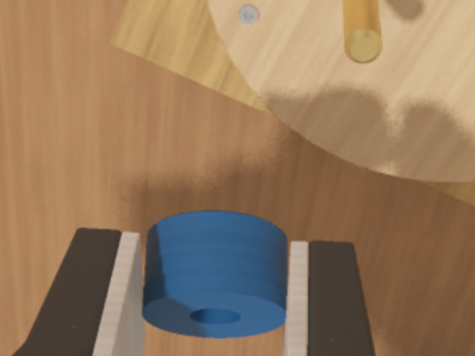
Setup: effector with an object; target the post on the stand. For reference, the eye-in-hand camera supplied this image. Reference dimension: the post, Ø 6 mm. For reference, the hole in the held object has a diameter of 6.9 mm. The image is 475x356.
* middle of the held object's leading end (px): (217, 238)
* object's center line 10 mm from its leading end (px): (215, 307)
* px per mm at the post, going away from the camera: 5.8
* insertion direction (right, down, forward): [0.00, -0.64, 0.77]
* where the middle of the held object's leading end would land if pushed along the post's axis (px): (232, 115)
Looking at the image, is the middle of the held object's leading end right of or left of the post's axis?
left
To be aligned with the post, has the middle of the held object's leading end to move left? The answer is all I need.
no
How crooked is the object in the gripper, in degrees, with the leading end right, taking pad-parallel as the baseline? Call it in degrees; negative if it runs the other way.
-2
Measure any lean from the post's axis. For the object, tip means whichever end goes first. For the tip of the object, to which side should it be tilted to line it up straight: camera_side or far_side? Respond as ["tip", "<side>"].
["tip", "far_side"]
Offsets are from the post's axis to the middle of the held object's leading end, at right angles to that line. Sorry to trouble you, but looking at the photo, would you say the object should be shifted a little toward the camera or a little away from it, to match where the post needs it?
toward
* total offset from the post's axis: 24 mm
